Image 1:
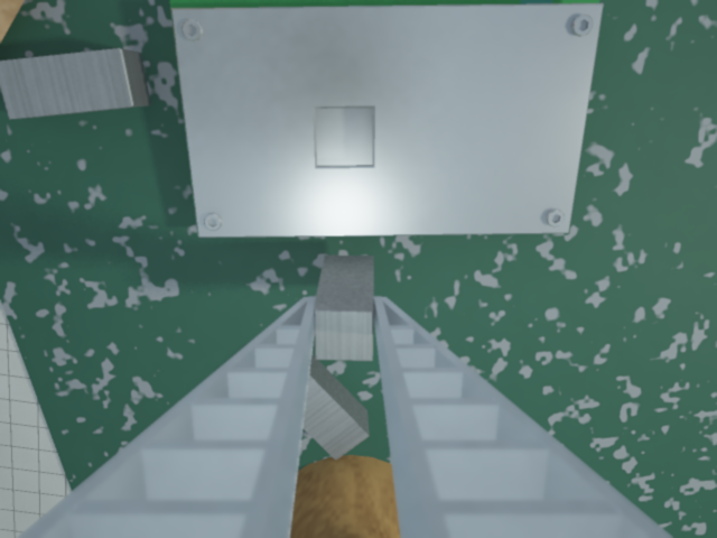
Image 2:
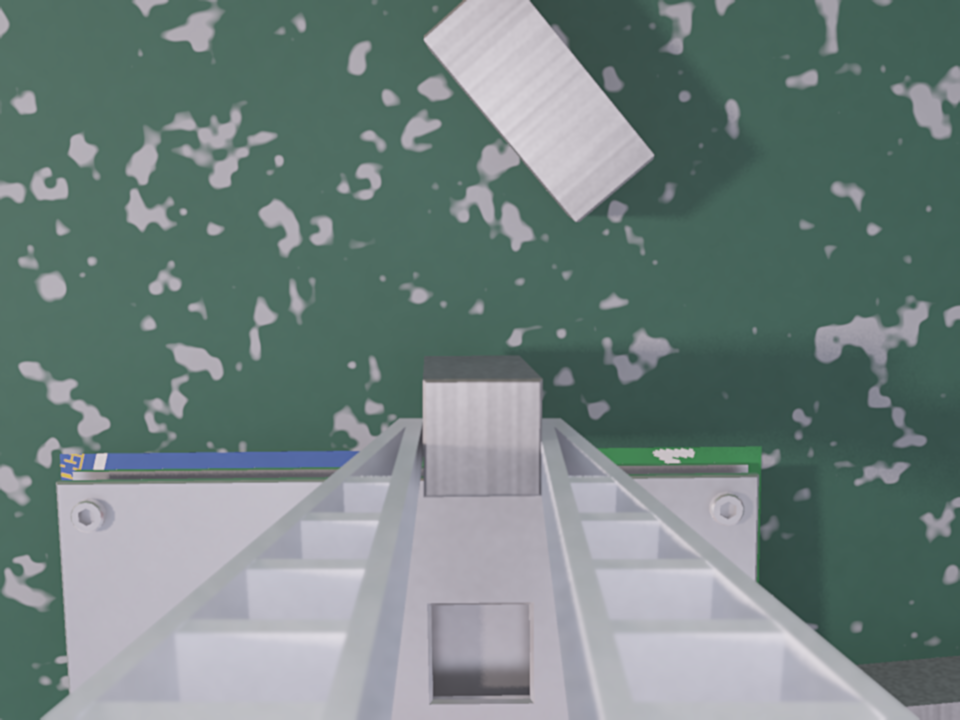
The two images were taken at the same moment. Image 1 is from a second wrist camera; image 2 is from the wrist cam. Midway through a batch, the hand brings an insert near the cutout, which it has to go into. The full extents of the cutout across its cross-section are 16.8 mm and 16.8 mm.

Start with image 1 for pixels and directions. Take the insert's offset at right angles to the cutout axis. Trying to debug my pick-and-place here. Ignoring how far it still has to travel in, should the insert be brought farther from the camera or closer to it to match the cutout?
Closer

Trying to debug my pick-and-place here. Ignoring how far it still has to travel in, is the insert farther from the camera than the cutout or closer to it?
Farther
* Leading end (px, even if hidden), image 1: [349, 277]

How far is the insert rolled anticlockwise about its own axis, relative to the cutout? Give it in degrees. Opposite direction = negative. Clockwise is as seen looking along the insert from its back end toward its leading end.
-1
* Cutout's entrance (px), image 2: [481, 653]
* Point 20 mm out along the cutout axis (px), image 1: [344, 149]
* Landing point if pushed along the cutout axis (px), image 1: [349, 274]
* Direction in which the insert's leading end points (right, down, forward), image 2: [-0.05, -0.09, 0.99]
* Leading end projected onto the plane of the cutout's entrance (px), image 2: [472, 400]
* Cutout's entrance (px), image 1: [344, 138]
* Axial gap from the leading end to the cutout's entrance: 2 mm
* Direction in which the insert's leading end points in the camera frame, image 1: [0.05, -0.41, 0.91]

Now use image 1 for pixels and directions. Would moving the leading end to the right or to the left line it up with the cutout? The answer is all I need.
Left

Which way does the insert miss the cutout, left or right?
right
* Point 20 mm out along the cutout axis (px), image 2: [480, 706]
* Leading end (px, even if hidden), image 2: [471, 402]
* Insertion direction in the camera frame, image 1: [0.00, -0.37, 0.93]
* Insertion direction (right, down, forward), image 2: [0.00, -0.13, 0.99]

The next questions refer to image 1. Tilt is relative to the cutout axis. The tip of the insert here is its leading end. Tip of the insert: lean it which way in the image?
Left

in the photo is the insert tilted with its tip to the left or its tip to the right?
right
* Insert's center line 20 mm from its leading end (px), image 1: [346, 306]

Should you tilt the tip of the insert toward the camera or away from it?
away
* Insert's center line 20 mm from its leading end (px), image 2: [477, 420]

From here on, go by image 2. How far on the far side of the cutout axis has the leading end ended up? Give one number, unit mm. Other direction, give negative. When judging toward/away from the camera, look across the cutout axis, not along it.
-44
